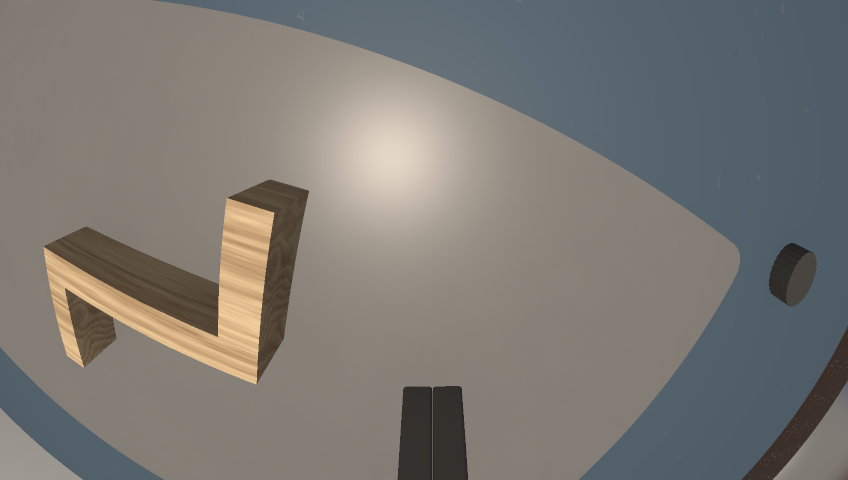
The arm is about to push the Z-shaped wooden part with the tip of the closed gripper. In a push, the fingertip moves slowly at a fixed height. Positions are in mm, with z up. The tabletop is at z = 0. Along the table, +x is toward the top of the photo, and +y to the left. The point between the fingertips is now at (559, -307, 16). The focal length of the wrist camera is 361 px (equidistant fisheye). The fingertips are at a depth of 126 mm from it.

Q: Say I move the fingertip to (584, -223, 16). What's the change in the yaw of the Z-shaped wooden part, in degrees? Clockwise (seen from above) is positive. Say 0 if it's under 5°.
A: 0

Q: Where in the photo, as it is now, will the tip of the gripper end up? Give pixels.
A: (212, 328)
